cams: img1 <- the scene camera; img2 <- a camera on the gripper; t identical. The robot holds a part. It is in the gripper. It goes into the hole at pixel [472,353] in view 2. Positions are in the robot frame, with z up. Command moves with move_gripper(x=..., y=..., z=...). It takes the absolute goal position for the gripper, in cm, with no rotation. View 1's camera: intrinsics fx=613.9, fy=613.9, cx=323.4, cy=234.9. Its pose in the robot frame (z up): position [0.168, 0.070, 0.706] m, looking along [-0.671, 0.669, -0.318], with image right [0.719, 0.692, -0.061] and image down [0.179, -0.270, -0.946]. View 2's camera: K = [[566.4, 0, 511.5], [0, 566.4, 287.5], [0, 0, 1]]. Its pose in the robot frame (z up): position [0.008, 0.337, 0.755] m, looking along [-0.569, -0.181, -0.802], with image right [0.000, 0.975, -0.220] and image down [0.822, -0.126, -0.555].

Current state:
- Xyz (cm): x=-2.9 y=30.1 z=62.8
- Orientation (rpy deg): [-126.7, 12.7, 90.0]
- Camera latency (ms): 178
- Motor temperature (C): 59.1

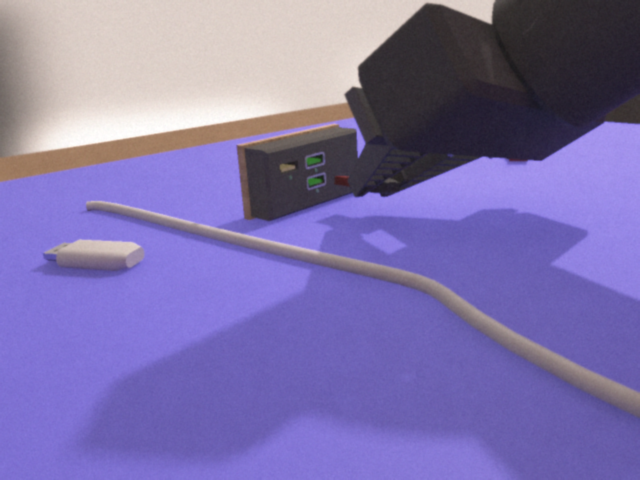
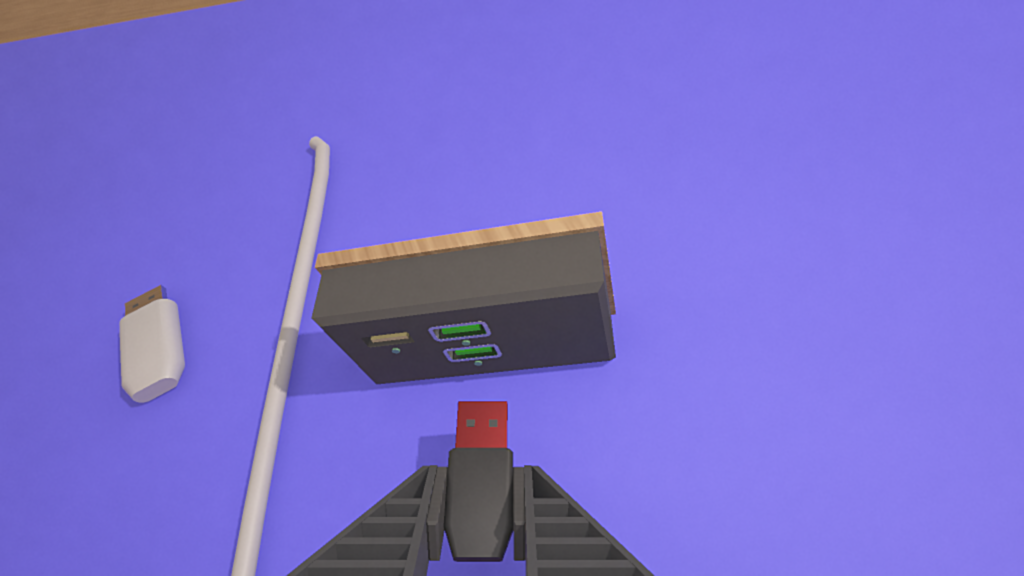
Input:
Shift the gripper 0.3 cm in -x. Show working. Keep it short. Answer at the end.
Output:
Now at x=-2.9 y=30.1 z=62.8
Move by x=-0.3 y=0.0 z=0.0
x: -2.9 - 0.3 = -3.2
y: 30.1 + 0.0 = 30.1
z: 62.8 + 0.0 = 62.8
Final answer: move_gripper(x=-3.2, y=30.1, z=62.8)
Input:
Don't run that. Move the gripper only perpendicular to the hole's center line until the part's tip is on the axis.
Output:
move_gripper(x=-2.9, y=29.7, z=62.6)
